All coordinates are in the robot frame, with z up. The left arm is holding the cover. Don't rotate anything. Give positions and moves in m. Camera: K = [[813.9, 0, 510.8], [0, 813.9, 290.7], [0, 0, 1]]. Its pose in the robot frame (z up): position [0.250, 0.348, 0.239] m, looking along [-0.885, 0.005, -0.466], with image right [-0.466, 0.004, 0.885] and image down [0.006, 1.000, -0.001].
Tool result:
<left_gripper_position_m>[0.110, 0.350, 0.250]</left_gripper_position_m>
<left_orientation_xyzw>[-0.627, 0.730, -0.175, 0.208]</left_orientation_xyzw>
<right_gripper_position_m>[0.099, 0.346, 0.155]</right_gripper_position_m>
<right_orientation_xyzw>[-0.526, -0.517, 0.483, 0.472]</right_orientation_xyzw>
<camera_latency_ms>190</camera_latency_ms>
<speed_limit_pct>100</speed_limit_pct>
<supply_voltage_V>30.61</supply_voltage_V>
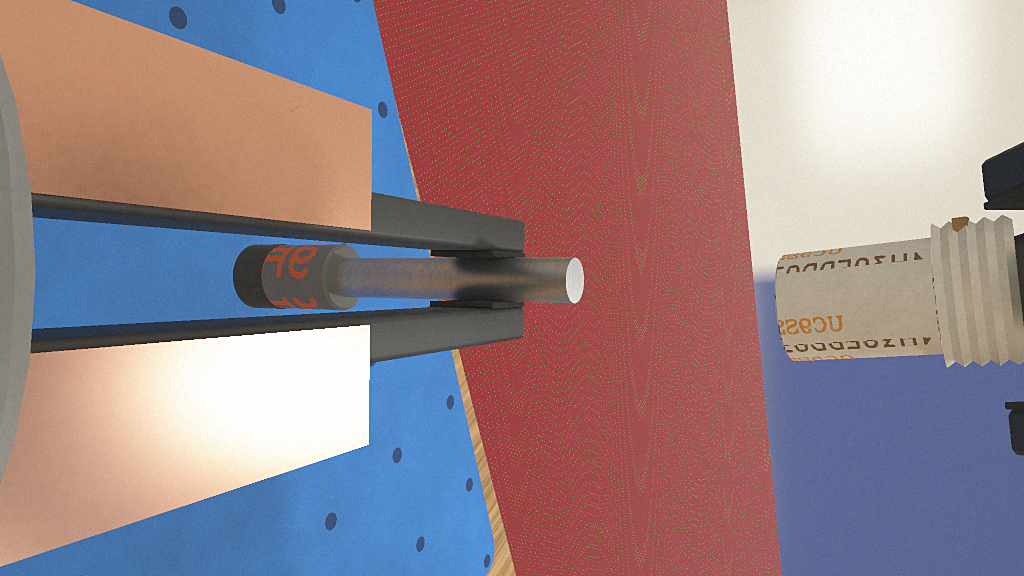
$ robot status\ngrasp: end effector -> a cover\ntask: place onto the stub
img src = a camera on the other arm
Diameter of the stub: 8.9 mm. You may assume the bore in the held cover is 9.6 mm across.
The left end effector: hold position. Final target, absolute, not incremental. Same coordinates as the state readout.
[0.110, 0.350, 0.250]
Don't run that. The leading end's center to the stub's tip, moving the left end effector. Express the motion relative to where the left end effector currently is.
[-0.001, -0.005, -0.040]
